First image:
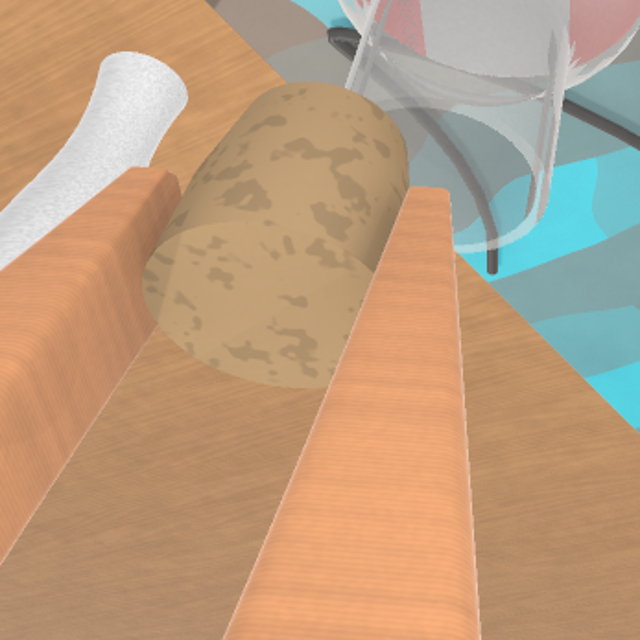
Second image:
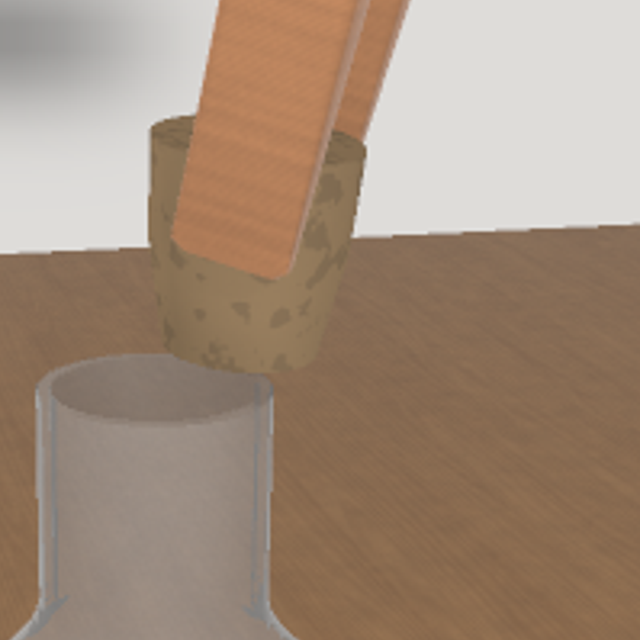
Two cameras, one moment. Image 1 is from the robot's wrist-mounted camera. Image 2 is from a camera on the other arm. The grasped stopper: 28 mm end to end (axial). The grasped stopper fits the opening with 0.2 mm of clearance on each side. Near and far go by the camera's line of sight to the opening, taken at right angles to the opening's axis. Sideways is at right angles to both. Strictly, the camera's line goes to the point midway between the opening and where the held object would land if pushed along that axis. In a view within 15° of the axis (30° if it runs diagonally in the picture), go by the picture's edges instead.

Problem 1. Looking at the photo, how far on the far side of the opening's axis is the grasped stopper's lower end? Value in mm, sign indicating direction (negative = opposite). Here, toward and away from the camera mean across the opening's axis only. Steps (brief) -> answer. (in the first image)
The first image: leading end at (325, 147), opening at (437, 181)
The second image: leading end at (239, 345), opening at (155, 387)
Let g be the gap along the axis, d the offset away from the first image's camera, and s the offset to the right in the first image
s ≈ -14.7 mm
In the first image it looks -0.8 mm out along the axis: 0.74 g + 0.67 d + 0.04 s = -0.8
In the second image it looks 11.0 mm across the axis (right is positive): -0.81 d - 0.58 s = 11.0
Solving: g = 2.5 mm, d = -3.1 mm
Final answer: -3.1
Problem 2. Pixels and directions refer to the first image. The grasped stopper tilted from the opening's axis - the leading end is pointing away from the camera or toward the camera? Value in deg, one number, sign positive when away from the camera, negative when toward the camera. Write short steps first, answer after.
If it were straight, the grasped stopper would be seen about 48° from end-on
It's seen about 43° from end-on
Its tail end leans 48 - 43 = 5° toward the camera, so its leading end points away from the camera
Final answer: 5
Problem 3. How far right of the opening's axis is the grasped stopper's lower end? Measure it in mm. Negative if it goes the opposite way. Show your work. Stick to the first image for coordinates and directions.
Leading end at (325, 147), opening at (437, 181)
Gap along the axis ≈ 2.6 mm
Pushed straight in, it lands at (330, 133)
Its miss has a component of 115.9 px left
Scale that way ≈ 7.91 px/mm
Offset = 115.9 / 7.91 = 14.7 mm
Final answer: -14.7
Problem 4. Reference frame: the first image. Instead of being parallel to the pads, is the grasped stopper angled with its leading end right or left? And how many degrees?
left, 3 degrees
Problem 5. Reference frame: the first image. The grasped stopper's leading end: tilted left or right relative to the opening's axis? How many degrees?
left, 1 degree
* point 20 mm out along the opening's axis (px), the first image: (409, 300)
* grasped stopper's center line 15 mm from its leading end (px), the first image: (299, 231)
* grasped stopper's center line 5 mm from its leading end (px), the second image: (242, 309)
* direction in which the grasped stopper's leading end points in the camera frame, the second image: [-0.09, 0.93, 0.36]
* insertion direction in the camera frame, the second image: [-0.02, 0.95, 0.31]
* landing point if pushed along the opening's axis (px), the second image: (239, 364)
